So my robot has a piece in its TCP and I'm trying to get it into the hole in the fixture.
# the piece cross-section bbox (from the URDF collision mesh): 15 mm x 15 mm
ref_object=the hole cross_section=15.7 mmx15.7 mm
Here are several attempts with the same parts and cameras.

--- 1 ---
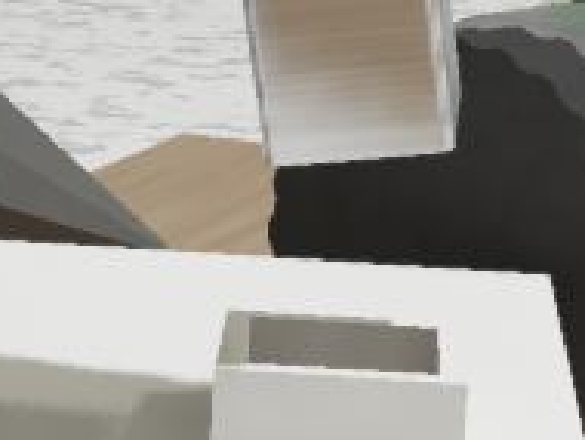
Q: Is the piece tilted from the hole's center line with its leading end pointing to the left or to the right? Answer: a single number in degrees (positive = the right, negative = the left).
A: 10
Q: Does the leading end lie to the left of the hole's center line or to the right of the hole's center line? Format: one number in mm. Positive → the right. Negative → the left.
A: 0.7
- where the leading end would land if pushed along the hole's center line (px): (352,332)
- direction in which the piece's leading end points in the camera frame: [0.11, 0.86, 0.50]

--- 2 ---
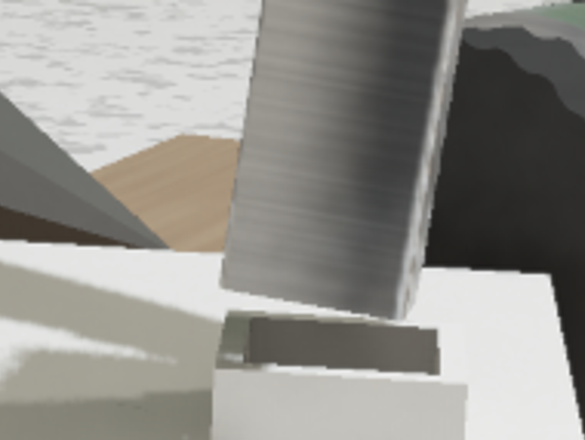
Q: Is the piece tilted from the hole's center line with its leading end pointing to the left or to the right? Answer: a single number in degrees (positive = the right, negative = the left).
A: -6
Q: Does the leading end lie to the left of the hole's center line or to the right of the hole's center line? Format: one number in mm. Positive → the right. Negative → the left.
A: -2.2
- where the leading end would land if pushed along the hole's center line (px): (316,339)
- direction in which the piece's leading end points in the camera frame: [-0.17, 0.95, 0.26]

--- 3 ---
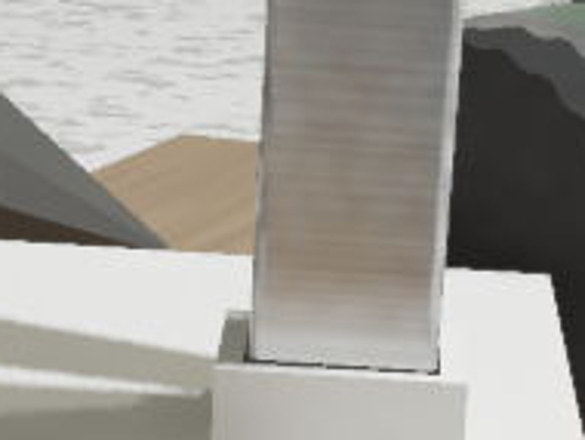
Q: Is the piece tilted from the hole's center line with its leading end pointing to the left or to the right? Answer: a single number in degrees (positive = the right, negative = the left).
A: 0
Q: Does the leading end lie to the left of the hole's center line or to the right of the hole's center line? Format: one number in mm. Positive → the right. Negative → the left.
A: 0.0
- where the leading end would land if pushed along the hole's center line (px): (343,345)
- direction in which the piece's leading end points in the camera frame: [-0.07, 0.93, 0.36]

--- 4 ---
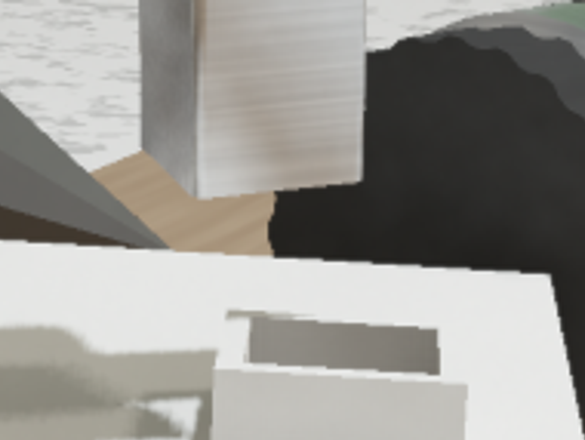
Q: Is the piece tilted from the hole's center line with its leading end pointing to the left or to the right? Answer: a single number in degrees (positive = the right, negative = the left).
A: 2
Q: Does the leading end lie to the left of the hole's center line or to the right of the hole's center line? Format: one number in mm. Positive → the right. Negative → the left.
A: -8.4
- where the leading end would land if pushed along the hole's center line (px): (243,299)
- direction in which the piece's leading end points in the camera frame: [-0.03, 0.87, 0.48]

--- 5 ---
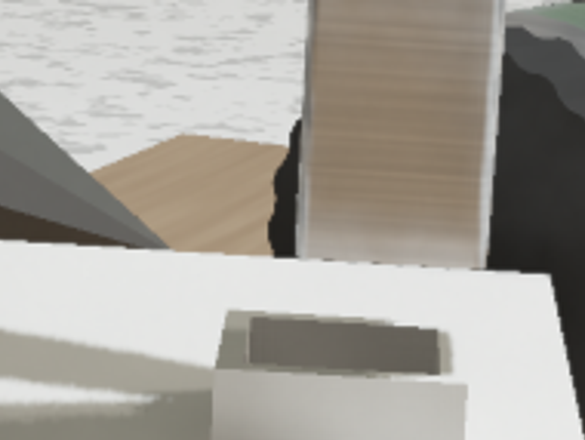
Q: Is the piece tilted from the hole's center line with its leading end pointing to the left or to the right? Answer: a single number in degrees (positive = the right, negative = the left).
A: 0
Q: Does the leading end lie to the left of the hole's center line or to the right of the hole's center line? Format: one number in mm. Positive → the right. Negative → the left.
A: 3.4
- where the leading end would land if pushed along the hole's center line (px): (385,348)
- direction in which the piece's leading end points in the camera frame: [-0.06, 0.90, 0.42]
